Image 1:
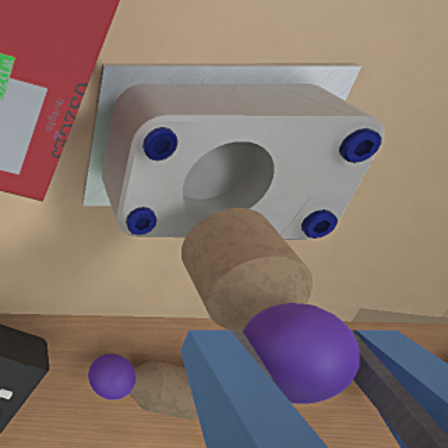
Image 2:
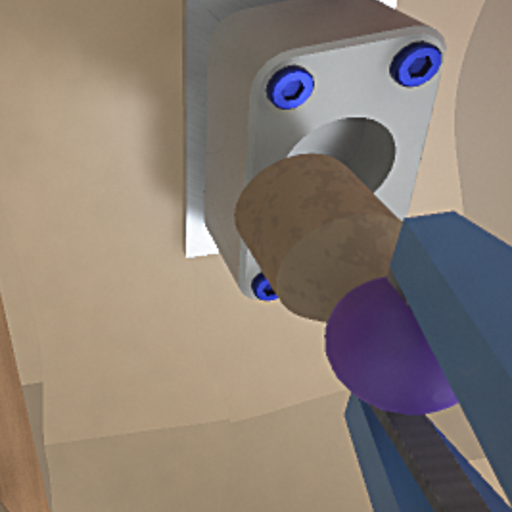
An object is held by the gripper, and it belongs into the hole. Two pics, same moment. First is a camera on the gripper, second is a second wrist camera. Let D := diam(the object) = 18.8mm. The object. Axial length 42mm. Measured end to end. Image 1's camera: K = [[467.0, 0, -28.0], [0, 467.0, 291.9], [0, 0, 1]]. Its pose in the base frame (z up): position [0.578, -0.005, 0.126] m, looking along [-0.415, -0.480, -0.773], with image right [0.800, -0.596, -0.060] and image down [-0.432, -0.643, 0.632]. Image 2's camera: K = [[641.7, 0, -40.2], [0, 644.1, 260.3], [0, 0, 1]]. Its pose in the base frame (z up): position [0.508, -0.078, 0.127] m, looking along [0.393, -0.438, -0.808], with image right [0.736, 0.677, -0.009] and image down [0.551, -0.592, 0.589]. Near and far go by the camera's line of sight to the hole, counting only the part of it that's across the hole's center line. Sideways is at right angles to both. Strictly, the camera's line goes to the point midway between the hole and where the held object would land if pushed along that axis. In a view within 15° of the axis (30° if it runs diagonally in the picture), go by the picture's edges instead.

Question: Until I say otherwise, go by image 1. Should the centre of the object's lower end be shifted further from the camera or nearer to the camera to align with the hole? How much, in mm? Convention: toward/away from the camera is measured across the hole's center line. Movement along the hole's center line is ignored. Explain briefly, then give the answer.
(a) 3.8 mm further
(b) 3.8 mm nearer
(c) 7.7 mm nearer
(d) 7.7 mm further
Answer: Image 1: leading end at (224, 244), hole at (227, 183)
Image 2: leading end at (292, 203), hole at (336, 168)
Let g be the gap along the axis, d the offset away from image 1's camera, and s the offset to the right in image 1
s ≈ -7.4 mm
In image 1 it looks 10.8 mm out along the axis: 0.57 g + 0.82 d + 0.04 s = 10.8
In image 2 it looks -8.2 mm across the axis (right is positive): -1.0 d + 0.07 s = -8.2
Solving: g = 8.4 mm, d = 7.7 mm
Answer: c

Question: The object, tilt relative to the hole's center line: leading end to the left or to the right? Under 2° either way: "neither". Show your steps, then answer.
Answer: Leading end at (224, 244)
30 mm back along its center line: (286, 338)
If it were straight, that would be at (286, 338)
The difference has a component of 0.0 px to the left
At about 6.49 px/mm, that's 0.0 / 6.49 = 0.0 mm
Its back end leans asin(0.0 / 30) = 0° that way
Answer: neither

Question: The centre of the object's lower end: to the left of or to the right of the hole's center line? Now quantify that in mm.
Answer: 7.4 mm left
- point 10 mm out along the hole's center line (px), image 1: (244, 204)
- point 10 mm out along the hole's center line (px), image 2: (365, 198)
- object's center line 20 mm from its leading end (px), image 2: (350, 277)
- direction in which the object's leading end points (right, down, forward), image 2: [0.01, -0.59, 0.81]
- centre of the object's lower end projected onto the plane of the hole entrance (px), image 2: (272, 178)
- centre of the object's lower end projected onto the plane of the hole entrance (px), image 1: (212, 224)

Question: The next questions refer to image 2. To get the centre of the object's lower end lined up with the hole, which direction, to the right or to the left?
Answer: right

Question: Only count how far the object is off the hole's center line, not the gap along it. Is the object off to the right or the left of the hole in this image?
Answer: The left
